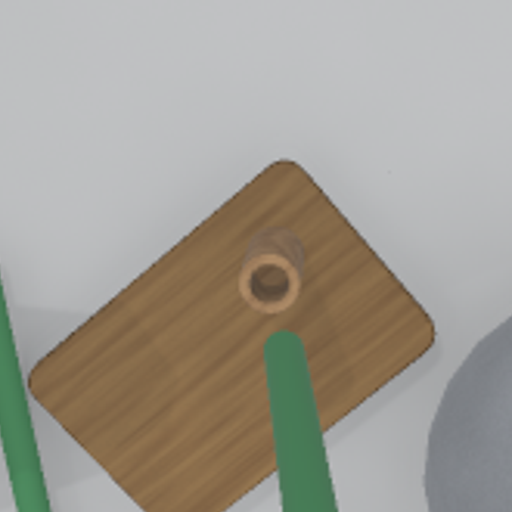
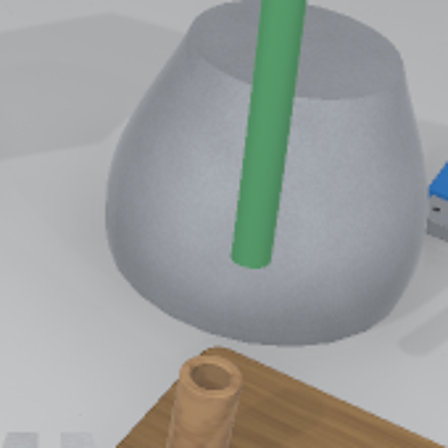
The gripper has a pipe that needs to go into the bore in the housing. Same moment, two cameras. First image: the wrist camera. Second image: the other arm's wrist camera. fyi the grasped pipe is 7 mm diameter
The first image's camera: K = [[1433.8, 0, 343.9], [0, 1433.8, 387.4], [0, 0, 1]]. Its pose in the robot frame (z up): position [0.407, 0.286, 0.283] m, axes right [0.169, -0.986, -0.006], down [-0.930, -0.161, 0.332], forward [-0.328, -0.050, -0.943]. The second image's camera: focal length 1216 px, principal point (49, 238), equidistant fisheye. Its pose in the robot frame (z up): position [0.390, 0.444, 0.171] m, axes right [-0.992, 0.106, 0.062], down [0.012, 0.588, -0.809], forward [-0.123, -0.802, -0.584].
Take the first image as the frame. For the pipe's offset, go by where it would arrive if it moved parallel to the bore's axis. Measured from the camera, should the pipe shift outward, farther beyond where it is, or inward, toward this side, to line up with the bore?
Inward
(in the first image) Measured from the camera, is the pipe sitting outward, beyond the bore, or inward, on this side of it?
Outward
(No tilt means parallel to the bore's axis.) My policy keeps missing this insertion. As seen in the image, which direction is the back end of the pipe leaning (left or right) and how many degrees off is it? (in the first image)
Right, 5 degrees
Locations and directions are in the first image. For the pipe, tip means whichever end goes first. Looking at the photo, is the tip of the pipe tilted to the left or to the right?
To the left.
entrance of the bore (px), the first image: (269, 285)
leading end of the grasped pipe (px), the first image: (283, 350)
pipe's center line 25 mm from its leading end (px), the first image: (291, 399)
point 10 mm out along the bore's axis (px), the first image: (266, 299)
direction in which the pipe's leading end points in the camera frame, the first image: [-0.09, -0.33, 0.94]
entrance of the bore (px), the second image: (211, 374)
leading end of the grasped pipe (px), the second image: (251, 257)
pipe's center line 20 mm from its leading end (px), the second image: (265, 152)
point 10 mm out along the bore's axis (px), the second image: (219, 332)
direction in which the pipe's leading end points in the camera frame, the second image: [-0.04, 0.86, 0.51]
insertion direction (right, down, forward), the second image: [-0.06, 0.81, 0.58]
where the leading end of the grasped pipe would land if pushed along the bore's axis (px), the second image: (230, 357)
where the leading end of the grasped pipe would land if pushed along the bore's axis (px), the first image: (289, 312)
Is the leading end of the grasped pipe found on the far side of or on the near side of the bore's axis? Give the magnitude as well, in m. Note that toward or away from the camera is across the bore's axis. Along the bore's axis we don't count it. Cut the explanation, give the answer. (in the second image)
0.0058 m to the far side
